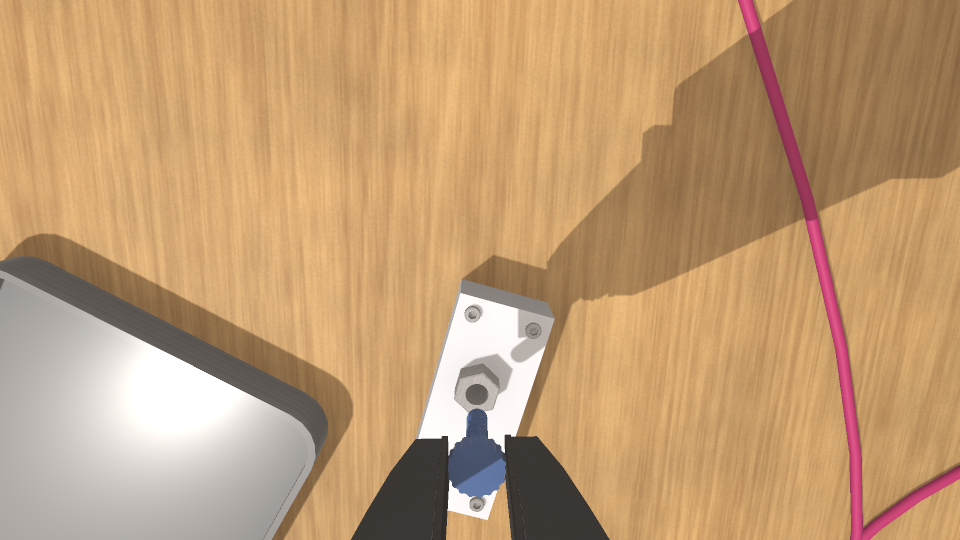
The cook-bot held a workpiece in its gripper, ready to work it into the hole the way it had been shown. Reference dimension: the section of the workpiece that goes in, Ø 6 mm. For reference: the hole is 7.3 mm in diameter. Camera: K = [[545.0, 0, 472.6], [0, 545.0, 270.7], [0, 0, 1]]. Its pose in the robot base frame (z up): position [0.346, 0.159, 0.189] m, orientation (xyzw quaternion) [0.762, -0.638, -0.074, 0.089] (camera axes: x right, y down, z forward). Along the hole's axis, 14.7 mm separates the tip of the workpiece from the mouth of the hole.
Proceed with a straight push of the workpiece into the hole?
Yes. It's lined up and straight, so slide it straight in.

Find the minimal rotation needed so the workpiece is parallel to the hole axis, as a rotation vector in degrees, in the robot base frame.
[1, -1, 0]

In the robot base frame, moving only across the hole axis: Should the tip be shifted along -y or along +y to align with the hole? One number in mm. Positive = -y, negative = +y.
0.1

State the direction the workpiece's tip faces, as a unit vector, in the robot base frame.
[-0.03, -0.01, -1.00]

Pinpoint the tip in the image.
(477, 417)

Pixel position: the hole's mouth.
(476, 394)

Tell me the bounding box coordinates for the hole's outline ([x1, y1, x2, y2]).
[465, 384, 488, 405]

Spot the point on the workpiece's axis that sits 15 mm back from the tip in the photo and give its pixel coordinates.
(476, 444)

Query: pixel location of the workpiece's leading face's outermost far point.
(477, 426)

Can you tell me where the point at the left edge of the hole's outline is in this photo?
(465, 394)

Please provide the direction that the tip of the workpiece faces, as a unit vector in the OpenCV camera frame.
[0.01, -0.20, 0.98]

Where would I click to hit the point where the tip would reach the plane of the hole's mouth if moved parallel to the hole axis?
(476, 394)

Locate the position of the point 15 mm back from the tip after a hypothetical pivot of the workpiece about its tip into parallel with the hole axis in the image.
(477, 445)
